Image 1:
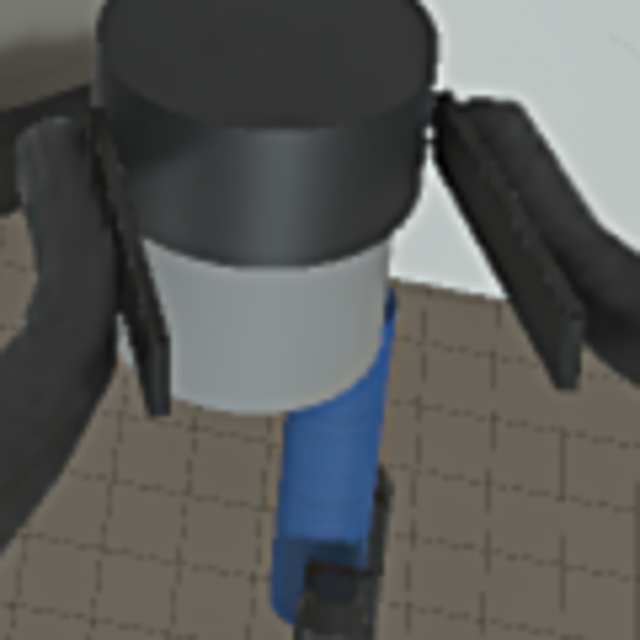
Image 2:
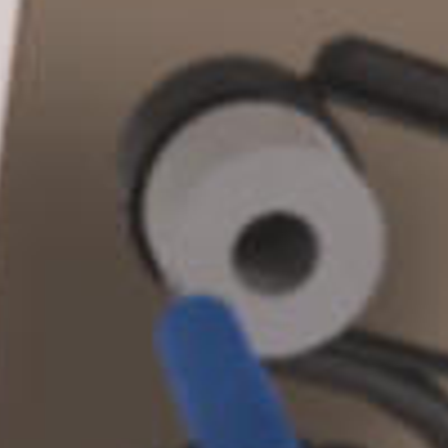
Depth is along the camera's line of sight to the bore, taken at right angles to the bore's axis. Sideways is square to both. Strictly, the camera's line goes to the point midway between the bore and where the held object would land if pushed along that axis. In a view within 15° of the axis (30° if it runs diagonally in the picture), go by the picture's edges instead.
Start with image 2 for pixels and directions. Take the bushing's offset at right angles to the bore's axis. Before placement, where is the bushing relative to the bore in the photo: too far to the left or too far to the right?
It's too far to the left.
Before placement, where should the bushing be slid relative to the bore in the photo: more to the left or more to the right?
It should be slid more to the right.
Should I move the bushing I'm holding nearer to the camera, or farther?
I should move it nearer.
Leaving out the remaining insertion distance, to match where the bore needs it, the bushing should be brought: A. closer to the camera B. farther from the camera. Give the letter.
A
